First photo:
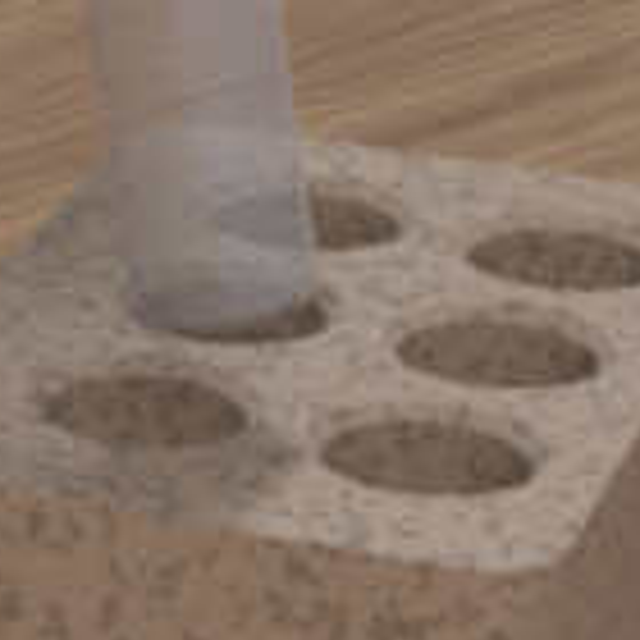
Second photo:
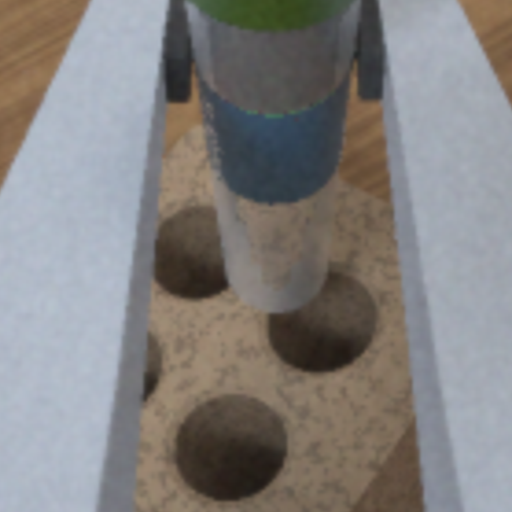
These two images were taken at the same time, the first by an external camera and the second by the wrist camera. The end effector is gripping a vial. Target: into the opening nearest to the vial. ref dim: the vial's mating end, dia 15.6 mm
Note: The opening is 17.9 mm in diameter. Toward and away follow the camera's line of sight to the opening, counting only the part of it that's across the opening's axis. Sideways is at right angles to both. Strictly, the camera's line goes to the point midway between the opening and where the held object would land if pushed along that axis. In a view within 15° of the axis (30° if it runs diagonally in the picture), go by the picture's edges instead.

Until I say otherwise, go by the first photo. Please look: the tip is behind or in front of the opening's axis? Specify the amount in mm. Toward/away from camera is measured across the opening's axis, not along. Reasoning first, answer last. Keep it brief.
The first photo: tip at (228, 305), opening at (146, 400)
The second photo: tip at (276, 265), opening at (319, 318)
Let g be the gap along the axis, d the offset away from the first photo's camera, and s the offset to the right in the first photo
s ≈ 6.3 mm
In the first photo it looks 8.3 mm out along the axis: 0.92 g + 0.39 d = 8.3
In the second photo it looks 10.3 mm out along the axis: 0.4 g - 0.67 d + 0.62 s = 10.3
Solving: g = 10.4 mm, d = -3.3 mm
Answer: in front, 3.3 mm
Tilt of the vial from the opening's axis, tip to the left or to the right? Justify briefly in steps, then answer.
Tip at (228, 305)
20 mm back along its center line: (192, 74)
If it were straight, that would be at (249, 75)
The difference has a component of 57.6 px to the left
At about 12.22 px/mm, that's 57.6 / 12.22 = 4.7 mm
Its top leans asin(4.7 / 20) = 14° that way, so its tip points to the right
Answer: right
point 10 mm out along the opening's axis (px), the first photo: (155, 291)
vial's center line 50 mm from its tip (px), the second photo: (275, 151)
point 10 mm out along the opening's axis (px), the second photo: (308, 295)
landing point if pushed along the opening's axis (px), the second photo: (289, 291)
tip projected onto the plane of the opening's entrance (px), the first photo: (218, 419)
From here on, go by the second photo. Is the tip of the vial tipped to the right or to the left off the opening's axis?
left
